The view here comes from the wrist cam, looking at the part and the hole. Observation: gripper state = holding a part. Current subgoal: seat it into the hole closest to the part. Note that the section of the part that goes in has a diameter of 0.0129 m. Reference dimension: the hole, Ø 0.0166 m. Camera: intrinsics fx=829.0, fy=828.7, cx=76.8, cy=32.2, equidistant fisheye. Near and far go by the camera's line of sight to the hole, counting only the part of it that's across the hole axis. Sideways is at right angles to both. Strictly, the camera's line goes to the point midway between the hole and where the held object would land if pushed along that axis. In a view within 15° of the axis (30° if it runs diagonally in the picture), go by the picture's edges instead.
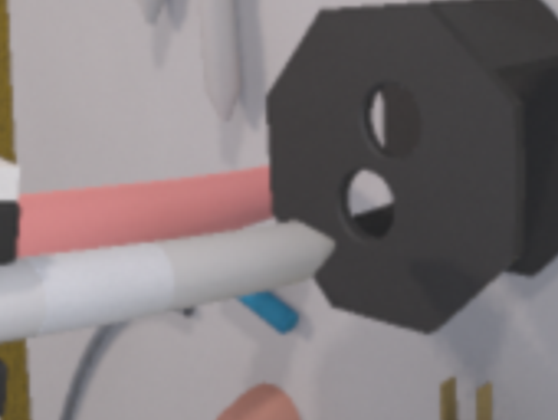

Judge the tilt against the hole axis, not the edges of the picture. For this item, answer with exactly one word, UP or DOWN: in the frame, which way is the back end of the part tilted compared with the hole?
UP
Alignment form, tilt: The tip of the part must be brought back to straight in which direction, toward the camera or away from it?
The tip must be brought back 9° toward the camera.
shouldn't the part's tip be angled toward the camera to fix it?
yes
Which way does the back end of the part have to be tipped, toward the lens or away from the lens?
Away from the lens
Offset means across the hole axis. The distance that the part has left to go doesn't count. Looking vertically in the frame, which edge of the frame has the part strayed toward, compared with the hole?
The bottom edge
